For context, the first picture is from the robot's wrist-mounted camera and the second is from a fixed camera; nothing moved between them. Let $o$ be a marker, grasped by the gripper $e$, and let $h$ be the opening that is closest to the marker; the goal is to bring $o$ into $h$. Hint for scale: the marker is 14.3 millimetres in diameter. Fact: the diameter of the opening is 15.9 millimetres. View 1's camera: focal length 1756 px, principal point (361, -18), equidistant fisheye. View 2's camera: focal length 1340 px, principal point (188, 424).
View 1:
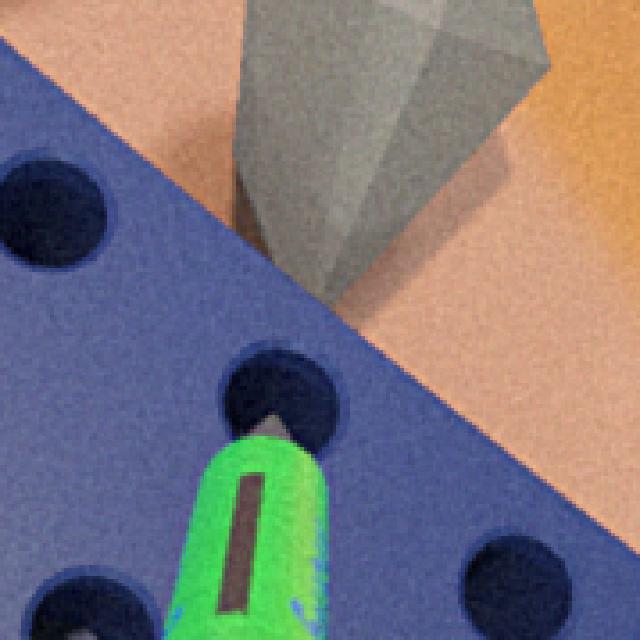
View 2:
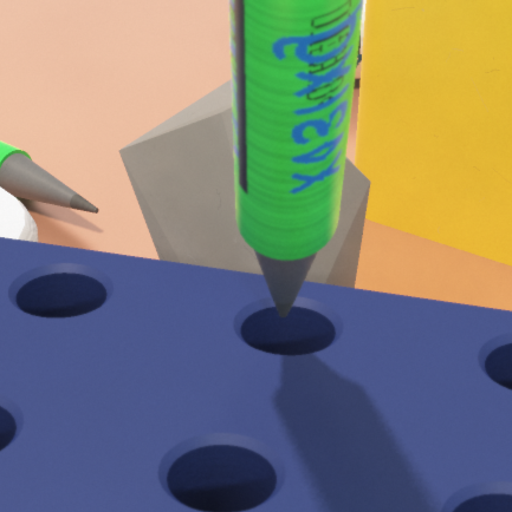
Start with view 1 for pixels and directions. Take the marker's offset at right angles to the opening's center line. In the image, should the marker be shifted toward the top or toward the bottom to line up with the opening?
Toward the top

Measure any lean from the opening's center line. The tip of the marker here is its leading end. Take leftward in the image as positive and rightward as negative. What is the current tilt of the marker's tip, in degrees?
-13°

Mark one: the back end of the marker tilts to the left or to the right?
left

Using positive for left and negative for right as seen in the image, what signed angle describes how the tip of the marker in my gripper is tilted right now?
-13°

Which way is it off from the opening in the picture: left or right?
Left

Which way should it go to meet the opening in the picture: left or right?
Right

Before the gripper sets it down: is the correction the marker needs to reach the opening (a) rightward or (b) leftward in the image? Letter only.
a

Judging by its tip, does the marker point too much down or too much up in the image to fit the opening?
up

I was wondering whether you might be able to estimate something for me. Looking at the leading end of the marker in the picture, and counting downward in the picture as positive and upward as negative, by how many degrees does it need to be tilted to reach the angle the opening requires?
+30°

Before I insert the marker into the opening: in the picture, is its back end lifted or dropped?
Dropped
